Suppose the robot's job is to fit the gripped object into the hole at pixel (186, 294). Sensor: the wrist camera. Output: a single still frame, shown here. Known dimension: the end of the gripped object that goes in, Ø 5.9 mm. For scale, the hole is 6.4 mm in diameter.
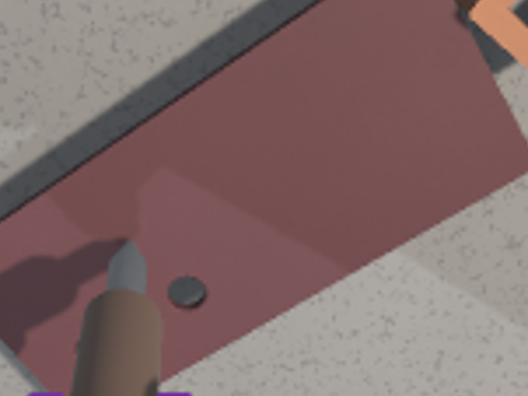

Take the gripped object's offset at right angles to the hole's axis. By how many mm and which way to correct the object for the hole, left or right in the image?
9.3 mm right
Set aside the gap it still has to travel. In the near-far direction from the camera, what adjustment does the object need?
Move it farther from the camera.
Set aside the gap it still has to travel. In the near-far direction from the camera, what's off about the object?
It's too near the camera.
